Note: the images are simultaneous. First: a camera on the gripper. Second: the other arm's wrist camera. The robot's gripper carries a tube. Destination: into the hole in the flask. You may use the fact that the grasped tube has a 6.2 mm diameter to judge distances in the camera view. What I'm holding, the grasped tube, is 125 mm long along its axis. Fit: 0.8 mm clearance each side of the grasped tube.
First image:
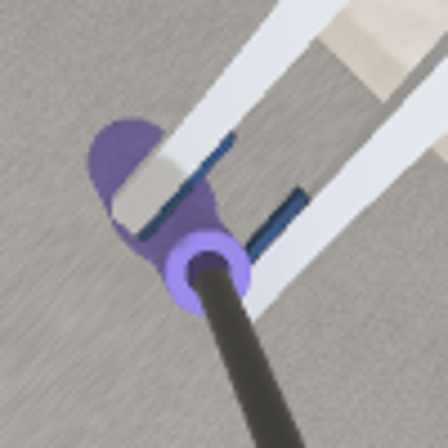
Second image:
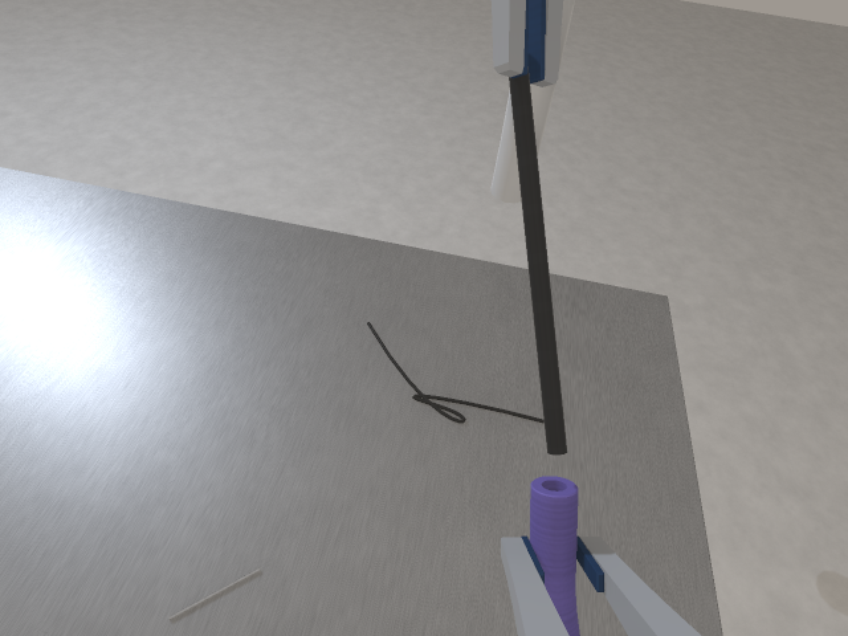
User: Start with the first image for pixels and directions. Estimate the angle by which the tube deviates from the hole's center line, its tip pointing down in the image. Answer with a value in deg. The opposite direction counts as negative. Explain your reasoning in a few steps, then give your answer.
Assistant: Tip at (214, 285)
50 mm back along its center line: (268, 417)
If it were straight, that would be at (268, 364)
The difference has a component of 53.7 px down in the image
At about 7.39 px/mm, that's 53.7 / 7.39 = 7.3 mm
Its back end leans asin(7.3 / 50) = 8° that way, so its tip points up in the image
Answer: -8
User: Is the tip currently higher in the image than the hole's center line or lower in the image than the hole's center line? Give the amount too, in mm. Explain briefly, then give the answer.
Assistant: Tip at (214, 285), hole at (208, 273)
Gap along the axis ≈ 11.0 mm
Pushed straight in, it lands at (204, 271)
Its miss has a component of 2.2 px up in the image
Scale that way ≈ 5.9 px/mm
Offset = 2.2 / 5.9 = 0.4 mm
Answer: 0.4 mm higher
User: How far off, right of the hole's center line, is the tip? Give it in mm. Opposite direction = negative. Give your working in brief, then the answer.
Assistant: Tip at (214, 285), hole at (208, 273)
Gap along the axis ≈ 11.0 mm
Pushed straight in, it lands at (204, 271)
Its miss has a component of 3.7 px left
Scale that way ≈ 5.91 px/mm
Offset = 3.7 / 5.91 = 0.6 mm
Answer: -0.6
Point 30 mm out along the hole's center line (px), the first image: (236, 314)
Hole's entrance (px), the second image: (554, 485)
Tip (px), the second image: (557, 452)
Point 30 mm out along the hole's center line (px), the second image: (556, 393)
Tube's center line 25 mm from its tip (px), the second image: (549, 373)
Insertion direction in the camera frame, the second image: [0.01, 0.99, 0.13]
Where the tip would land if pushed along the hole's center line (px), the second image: (556, 485)
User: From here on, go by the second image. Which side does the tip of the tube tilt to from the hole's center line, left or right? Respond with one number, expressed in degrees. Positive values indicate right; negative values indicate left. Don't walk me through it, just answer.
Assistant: 7
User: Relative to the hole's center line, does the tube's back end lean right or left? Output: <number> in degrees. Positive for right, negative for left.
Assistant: -7
